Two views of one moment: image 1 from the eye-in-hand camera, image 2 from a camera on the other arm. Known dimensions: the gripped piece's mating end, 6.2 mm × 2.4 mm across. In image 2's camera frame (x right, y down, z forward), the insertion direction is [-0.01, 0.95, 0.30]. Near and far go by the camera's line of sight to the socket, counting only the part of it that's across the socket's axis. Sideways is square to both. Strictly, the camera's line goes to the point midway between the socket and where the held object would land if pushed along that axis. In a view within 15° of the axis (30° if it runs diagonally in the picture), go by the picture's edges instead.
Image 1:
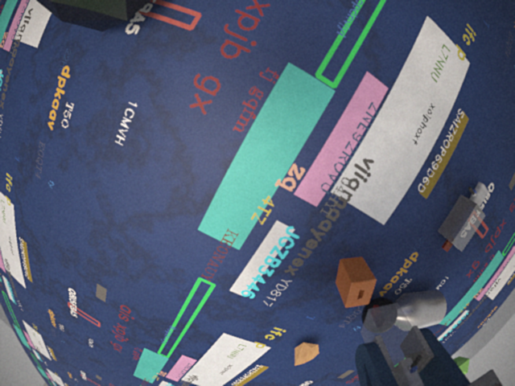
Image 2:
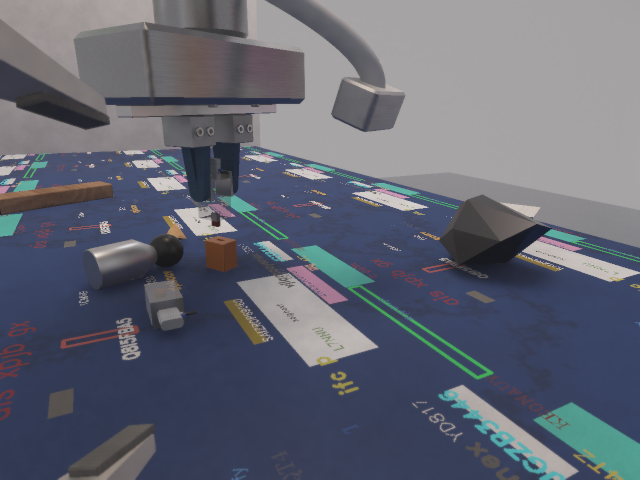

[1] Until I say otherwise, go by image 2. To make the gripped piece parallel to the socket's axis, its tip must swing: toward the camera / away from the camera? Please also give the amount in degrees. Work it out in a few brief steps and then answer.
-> If it were straight, the gripped piece would be seen about 75° from end-on
It's seen about 74° from end-on
Its tail end leans 75 - 74 = 1° toward the camera, so its tip points away from the camera
Answer: 1° toward

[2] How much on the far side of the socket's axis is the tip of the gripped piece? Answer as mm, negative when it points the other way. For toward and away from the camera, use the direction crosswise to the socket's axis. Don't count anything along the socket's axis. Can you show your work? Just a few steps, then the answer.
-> Image 2: tip at (215, 226), socket at (220, 240)
Image 1: tip at (374, 309), socket at (360, 294)
Let g be the gap along the axis, d the offset away from image 2's camera, and s the offset to the right in image 2
s ≈ -2.5 mm
In image 2 it looks 9.1 mm out along the axis: 0.96 g + 0.29 d = 9.1
In image 1 it looks 2.6 mm across the axis (right is positive): -0.97 d - 0.26 s = 2.6
Solving: g = 10.1 mm, d = -2.0 mm
Answer: -2.0

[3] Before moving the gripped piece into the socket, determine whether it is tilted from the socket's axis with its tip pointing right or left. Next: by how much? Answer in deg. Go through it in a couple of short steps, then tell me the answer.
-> Tip at (215, 226)
30 mm back along its center line: (213, 179)
If it were straight, that would be at (212, 179)
The difference has a component of 0.8 px right
At about 1.65 px/mm, that's 0.8 / 1.65 = 0.5 mm
Its tail end leans asin(0.5 / 30) = 1° that way, so its tip points left
Answer: 1° left
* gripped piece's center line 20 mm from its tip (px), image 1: (391, 343)
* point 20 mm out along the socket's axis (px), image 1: (376, 326)
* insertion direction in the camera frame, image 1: [0.01, -0.34, 0.94]
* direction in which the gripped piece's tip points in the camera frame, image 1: [0.02, -0.32, 0.95]
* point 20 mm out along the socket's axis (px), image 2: (218, 210)
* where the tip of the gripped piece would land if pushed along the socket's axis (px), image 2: (216, 241)
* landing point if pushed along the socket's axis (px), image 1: (366, 294)
